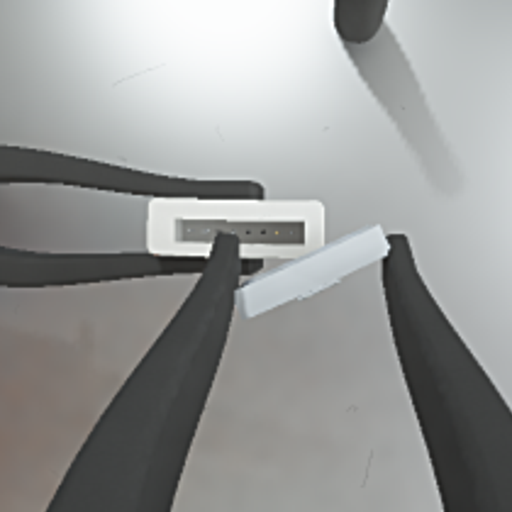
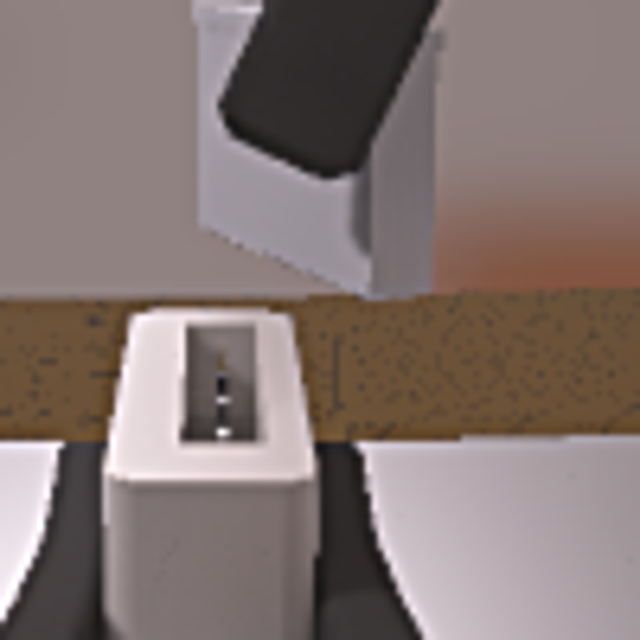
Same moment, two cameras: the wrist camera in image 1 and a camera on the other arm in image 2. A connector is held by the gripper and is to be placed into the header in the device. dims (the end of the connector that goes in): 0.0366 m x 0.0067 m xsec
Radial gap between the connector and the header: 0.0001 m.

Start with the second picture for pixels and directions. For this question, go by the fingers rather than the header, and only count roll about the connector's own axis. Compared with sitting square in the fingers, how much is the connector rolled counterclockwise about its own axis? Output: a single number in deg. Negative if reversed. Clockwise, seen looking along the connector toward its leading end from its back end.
25.3

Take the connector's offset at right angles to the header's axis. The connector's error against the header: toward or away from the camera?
Away

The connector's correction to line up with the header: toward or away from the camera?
Toward

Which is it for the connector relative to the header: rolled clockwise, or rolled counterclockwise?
Counterclockwise

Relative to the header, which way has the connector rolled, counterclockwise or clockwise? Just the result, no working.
Counterclockwise

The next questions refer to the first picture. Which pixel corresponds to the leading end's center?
(311, 265)

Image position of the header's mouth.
(238, 232)

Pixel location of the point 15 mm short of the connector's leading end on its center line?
(311, 270)

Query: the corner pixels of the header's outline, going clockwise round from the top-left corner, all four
(174, 218), (305, 221), (304, 246), (174, 242)

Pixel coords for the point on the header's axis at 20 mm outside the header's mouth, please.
(229, 235)

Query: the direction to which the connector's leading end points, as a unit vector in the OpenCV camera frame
[0.03, 0.18, 0.98]

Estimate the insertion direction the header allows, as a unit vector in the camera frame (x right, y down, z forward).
[0.03, 0.18, 0.98]

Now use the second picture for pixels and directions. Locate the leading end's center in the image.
(305, 258)

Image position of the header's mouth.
(222, 378)

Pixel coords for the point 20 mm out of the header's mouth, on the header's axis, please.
(224, 157)

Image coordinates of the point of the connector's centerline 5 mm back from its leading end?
(305, 209)

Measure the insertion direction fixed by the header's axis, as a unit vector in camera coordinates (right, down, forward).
[0.01, 0.99, 0.11]

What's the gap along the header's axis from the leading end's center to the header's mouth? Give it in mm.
6.4 mm

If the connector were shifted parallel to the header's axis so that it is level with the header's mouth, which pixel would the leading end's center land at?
(304, 319)

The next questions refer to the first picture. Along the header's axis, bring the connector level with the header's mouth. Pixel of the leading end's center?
(311, 263)
